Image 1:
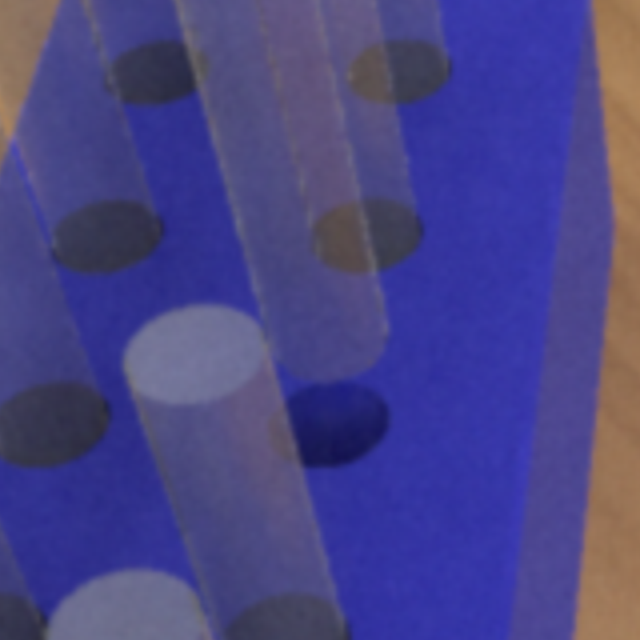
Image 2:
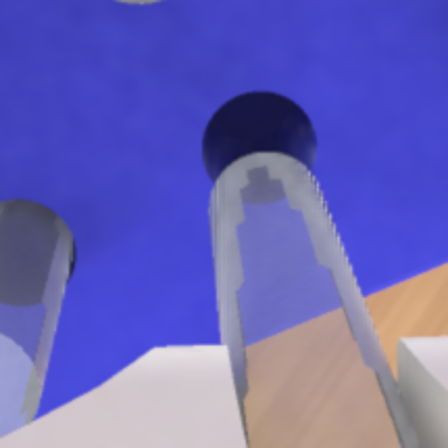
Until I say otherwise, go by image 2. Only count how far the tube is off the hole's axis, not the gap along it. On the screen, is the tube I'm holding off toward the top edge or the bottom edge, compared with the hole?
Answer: bottom
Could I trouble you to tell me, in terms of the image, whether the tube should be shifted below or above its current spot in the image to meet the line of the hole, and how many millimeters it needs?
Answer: Above, 2.4 mm
